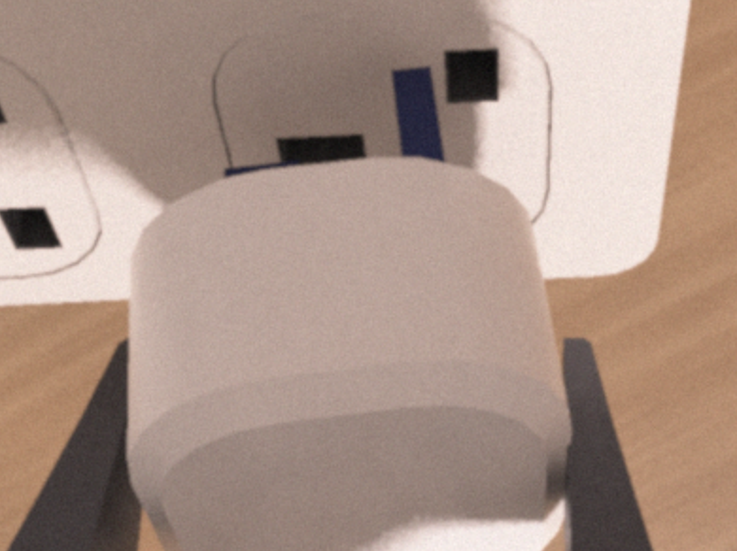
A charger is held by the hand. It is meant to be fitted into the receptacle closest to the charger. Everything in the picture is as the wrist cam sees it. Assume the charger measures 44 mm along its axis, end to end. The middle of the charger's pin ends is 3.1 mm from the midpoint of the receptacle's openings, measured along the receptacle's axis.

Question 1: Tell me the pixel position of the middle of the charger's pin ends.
(332, 165)
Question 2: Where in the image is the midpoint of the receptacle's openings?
(389, 149)
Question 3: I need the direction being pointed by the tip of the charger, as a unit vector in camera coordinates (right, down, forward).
[-0.14, -0.82, 0.56]
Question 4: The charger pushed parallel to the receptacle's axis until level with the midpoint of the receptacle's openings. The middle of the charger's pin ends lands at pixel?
(332, 143)
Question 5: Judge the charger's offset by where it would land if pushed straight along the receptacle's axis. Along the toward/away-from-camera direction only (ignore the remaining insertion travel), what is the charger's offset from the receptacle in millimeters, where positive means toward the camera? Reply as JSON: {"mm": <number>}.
{"mm": 0.8}
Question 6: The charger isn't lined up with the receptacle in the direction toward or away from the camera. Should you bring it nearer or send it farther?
Farther
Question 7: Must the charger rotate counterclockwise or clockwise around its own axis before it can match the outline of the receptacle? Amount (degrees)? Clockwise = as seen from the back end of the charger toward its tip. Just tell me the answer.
0 deg
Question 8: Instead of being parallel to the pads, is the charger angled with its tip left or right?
Left
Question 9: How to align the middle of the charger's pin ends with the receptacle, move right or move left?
Right
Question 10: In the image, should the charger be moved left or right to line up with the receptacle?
Right
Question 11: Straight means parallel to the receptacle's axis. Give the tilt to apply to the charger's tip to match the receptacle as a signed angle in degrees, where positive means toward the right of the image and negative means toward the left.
+5°
